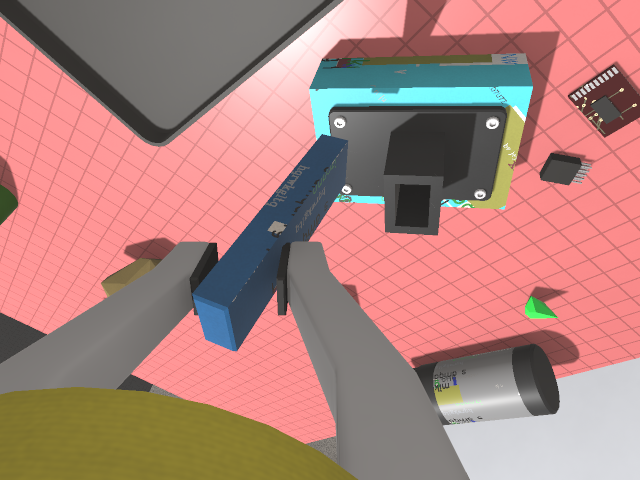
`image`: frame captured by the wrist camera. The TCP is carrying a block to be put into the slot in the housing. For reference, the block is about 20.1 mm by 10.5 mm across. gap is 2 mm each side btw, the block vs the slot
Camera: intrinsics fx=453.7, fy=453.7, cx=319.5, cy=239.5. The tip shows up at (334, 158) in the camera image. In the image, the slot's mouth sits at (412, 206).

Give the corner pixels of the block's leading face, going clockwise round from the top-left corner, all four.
(324, 135), (346, 140), (344, 181), (323, 175)
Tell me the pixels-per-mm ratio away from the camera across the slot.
1.8
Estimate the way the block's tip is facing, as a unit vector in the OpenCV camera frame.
[0.40, -0.64, 0.65]
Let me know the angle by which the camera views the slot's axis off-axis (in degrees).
42°
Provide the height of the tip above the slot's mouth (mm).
7.4 mm
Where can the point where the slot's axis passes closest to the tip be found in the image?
(411, 218)
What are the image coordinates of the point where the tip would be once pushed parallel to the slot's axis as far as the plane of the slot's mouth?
(338, 147)
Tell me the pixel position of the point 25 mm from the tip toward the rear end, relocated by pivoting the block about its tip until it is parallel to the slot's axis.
(322, 201)
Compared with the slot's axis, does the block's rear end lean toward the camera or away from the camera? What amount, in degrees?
Toward, 2°
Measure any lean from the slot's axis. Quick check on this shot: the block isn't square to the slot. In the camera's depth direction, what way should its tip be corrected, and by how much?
Toward the camera, 2°
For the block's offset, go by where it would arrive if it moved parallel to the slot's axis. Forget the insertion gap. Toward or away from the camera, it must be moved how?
Away from the camera
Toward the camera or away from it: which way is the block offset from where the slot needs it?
Toward
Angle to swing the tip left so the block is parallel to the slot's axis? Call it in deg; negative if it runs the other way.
12
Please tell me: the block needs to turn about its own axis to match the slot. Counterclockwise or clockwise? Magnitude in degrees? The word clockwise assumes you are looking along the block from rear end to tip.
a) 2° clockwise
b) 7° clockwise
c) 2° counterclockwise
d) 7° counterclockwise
d
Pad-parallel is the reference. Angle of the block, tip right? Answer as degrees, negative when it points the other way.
24
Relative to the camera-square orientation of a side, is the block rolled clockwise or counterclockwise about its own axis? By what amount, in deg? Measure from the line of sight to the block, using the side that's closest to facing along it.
Counterclockwise, 27°
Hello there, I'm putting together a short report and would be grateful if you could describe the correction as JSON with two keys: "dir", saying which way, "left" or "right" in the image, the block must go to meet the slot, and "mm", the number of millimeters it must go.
{"dir": "right", "mm": 34.1}
